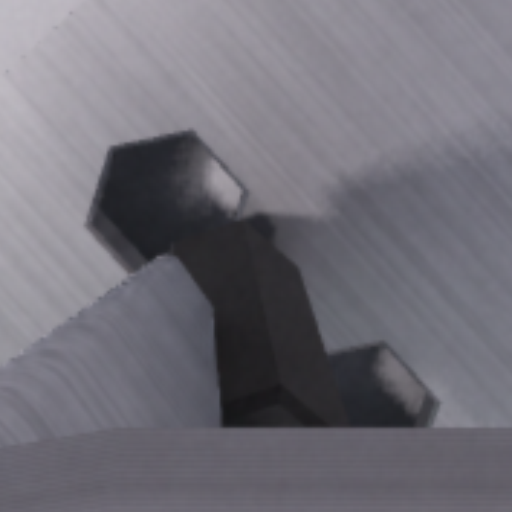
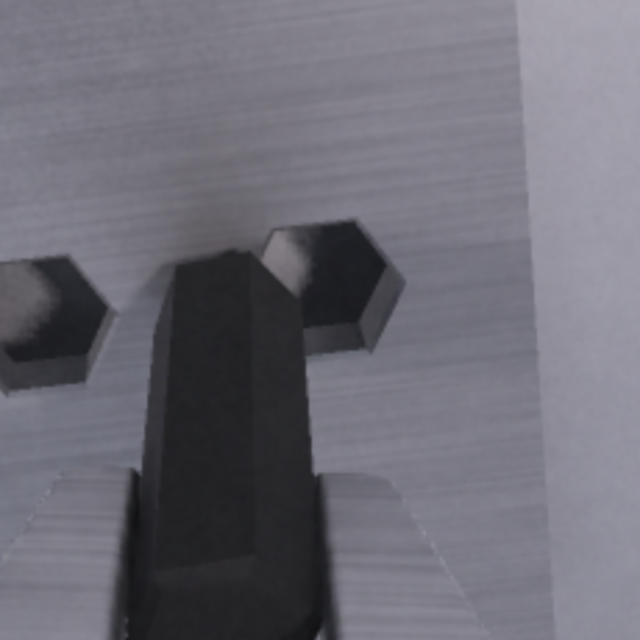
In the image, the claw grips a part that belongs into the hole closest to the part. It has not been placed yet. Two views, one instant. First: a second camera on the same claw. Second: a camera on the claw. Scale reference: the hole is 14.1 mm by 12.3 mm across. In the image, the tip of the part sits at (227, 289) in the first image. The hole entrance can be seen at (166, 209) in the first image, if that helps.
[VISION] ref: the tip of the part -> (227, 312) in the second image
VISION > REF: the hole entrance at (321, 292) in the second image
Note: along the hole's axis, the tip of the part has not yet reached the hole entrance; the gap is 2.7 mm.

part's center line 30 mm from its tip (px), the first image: (244, 391)
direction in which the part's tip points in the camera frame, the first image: [-0.05, -0.10, 0.99]
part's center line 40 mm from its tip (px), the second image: (224, 557)
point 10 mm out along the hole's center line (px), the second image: (332, 334)
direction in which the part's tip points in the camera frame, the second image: [0.07, -0.42, 0.90]
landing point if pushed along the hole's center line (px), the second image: (225, 301)
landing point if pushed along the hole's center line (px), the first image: (228, 281)
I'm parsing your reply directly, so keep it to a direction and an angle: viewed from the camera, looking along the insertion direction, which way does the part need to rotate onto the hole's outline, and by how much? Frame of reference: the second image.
clockwise 6°
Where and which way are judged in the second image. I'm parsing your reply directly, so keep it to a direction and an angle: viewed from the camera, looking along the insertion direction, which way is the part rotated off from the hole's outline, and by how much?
counterclockwise 6°
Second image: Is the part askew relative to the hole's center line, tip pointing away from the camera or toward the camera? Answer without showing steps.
toward
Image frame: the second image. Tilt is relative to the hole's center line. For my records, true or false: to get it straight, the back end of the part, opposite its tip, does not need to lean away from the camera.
True
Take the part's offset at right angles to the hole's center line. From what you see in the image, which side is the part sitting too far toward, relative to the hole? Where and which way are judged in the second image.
The left
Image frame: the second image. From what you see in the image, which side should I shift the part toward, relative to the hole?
The right
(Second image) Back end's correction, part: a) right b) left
a
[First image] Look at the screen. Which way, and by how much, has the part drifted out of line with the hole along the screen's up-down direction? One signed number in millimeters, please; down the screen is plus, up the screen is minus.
+6.5 mm
